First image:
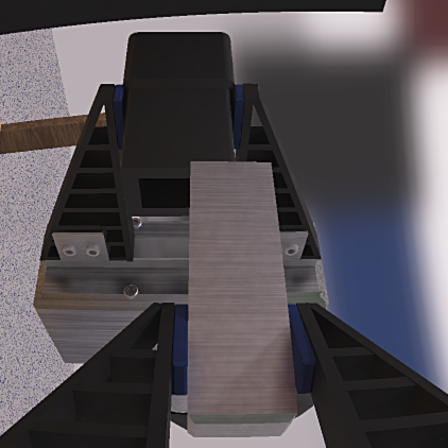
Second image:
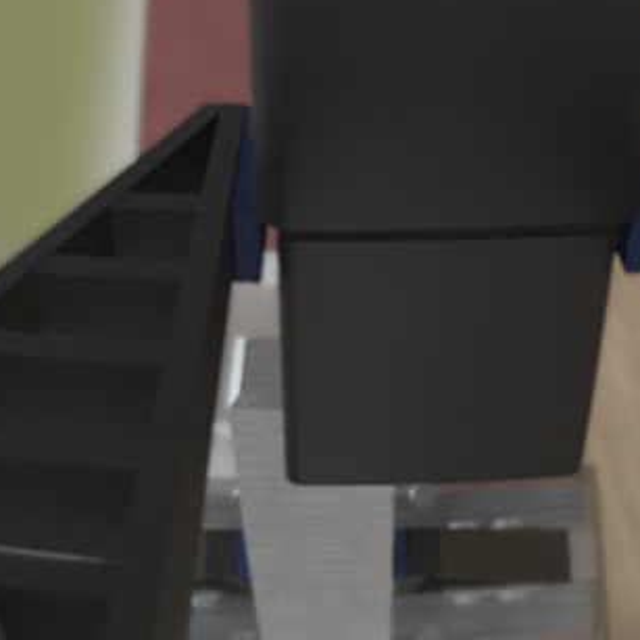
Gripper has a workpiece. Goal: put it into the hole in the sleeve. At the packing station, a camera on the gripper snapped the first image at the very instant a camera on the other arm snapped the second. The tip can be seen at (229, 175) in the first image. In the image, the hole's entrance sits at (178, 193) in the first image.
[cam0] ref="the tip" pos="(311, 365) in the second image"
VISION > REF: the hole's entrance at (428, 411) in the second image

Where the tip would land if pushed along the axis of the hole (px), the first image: (228, 164)
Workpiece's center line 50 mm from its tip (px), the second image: (326, 614)
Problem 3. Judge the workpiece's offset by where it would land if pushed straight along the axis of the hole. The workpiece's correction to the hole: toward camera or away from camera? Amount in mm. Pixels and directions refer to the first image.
Away from camera, 10.4 mm.
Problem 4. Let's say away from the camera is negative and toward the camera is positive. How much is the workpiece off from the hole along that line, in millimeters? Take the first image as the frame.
+10.4 mm
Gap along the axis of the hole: 2.9 mm
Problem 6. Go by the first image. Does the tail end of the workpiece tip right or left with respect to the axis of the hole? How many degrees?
Left, 1°
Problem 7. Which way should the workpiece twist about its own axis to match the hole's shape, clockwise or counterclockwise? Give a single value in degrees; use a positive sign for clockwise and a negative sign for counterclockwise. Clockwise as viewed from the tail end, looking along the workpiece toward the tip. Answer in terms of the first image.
0
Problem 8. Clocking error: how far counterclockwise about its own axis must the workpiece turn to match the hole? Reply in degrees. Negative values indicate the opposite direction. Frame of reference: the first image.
0
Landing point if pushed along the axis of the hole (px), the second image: (311, 343)
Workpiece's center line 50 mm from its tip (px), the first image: (239, 406)
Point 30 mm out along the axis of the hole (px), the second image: (414, 606)
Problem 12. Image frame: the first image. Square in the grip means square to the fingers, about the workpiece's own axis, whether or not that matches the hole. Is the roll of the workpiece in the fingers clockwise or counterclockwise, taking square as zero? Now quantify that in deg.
0°
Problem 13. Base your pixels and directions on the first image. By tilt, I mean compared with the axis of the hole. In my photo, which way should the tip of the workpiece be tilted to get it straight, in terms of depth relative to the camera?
Toward the camera
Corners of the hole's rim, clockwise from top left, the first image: (138, 178), (217, 178), (215, 207), (141, 207)
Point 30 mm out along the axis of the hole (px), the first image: (178, 314)
